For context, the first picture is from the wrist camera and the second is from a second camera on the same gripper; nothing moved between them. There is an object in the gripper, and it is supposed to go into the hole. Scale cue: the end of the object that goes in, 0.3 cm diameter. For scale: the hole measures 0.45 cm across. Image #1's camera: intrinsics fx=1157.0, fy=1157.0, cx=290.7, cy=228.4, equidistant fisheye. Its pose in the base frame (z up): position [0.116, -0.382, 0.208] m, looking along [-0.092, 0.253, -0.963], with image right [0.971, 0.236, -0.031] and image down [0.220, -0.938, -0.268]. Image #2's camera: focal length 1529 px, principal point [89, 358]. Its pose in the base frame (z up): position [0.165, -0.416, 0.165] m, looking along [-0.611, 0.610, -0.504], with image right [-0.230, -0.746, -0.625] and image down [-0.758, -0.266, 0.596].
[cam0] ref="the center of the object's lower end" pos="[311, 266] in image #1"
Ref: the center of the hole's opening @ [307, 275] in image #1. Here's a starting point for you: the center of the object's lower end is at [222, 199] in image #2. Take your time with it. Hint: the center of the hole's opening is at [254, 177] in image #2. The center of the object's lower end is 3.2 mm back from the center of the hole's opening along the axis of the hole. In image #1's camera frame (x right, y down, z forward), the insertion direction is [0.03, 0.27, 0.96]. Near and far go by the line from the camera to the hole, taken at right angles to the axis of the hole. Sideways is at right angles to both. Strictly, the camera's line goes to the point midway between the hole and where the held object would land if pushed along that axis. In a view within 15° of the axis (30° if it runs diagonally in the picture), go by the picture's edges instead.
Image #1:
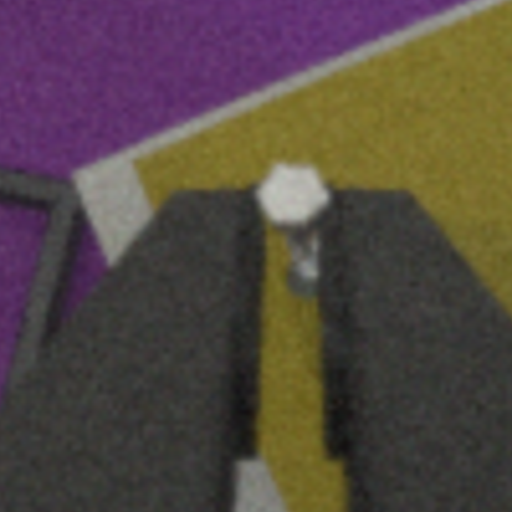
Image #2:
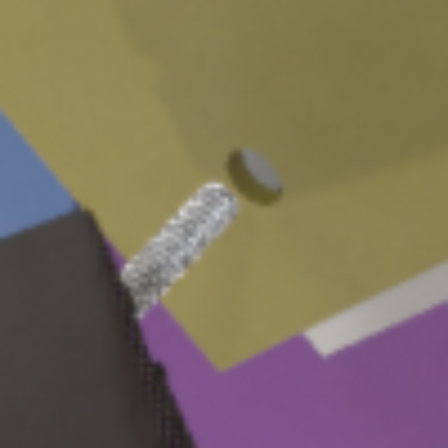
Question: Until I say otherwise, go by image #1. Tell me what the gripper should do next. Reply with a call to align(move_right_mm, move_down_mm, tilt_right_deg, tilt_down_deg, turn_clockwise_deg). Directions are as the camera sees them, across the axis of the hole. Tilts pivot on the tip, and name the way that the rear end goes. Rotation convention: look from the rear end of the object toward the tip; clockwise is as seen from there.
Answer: align(-0.3, 0.2, 3, 0, 0)
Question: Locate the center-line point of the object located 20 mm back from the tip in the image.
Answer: [294, 205]
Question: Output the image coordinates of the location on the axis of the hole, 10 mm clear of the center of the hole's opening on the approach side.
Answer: [306, 250]
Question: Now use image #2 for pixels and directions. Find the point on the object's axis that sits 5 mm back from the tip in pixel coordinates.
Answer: [179, 244]
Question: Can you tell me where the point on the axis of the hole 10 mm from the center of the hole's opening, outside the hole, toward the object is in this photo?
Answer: [165, 260]
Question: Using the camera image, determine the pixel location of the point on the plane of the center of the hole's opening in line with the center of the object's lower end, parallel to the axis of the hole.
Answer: [249, 173]
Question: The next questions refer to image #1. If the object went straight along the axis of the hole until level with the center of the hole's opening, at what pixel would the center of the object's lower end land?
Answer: [311, 273]
